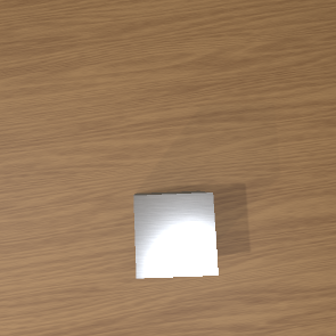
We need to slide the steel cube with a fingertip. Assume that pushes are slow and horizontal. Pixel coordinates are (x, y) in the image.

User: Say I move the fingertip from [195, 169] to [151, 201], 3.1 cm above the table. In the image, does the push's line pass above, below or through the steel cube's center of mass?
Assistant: Above it

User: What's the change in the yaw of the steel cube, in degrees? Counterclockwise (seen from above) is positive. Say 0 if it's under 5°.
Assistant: 19
